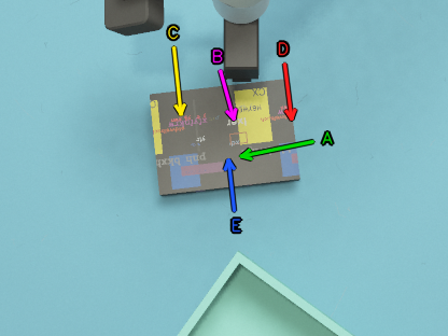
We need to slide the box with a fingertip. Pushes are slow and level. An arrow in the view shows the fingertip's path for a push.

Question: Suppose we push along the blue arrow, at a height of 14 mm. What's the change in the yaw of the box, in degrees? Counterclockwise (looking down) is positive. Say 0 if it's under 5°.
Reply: 0
